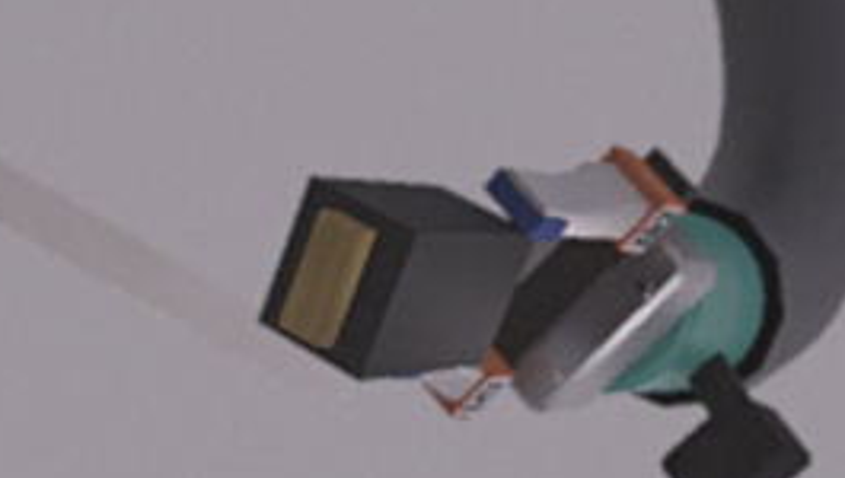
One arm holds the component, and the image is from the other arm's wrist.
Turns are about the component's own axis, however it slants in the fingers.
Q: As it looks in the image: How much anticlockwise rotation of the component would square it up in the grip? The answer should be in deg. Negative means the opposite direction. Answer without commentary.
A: -21
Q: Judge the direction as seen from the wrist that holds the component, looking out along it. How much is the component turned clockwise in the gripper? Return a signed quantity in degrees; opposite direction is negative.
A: 21
